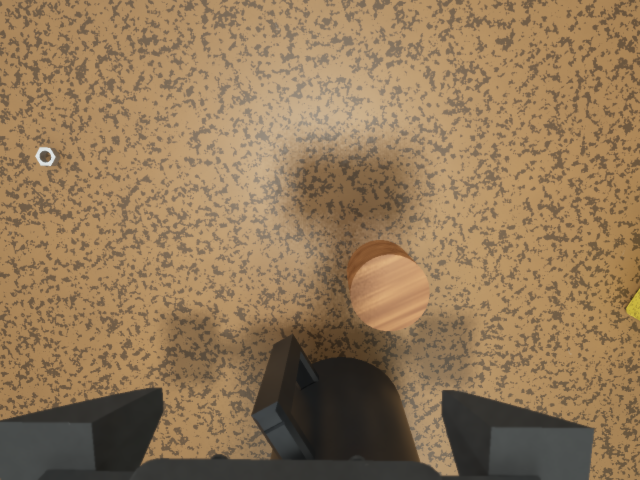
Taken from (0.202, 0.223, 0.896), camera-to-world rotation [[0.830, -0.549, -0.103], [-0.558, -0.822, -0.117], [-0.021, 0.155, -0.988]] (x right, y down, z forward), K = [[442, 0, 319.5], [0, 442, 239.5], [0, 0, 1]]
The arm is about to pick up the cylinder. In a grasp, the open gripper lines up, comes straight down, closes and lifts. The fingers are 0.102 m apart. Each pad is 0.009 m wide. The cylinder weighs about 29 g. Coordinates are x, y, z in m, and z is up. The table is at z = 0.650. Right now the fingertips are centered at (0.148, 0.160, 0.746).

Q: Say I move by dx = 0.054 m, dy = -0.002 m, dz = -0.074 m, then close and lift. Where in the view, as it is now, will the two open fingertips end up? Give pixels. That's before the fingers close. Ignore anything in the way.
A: (301, 276) and (498, 277)

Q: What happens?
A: It's held firmly, and lifts cleanly.

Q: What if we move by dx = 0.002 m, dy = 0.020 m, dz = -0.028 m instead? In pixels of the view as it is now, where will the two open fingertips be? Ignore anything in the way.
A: (163, 325) and (404, 326)

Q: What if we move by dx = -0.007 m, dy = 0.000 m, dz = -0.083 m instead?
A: (208, 328) and (393, 330)

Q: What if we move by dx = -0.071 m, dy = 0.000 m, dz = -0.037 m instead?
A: (72, 435) and (290, 438)

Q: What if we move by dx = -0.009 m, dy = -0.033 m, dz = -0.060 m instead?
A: (230, 399) and (430, 400)

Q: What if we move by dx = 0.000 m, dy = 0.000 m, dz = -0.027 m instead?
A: (186, 366) and (425, 368)

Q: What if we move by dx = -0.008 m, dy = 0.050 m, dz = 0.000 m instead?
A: (61, 299) and (348, 300)

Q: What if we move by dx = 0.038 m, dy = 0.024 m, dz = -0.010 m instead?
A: (213, 283) and (488, 284)

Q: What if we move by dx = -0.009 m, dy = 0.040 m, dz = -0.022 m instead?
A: (107, 305) and (356, 306)
